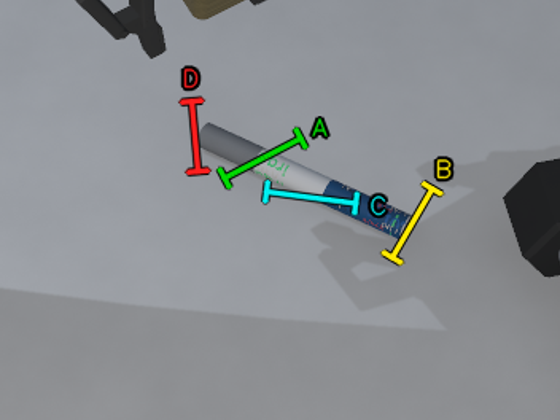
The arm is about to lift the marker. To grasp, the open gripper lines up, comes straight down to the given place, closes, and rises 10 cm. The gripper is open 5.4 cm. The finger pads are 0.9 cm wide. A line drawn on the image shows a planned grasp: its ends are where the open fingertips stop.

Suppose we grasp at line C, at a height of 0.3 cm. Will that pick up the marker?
No
